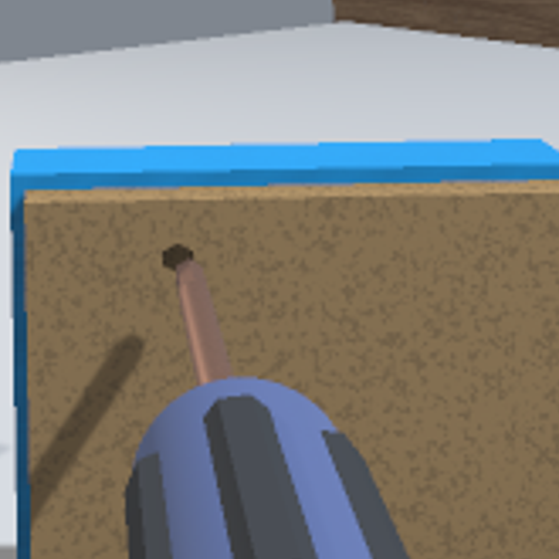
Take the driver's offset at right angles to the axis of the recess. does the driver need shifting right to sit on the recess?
no
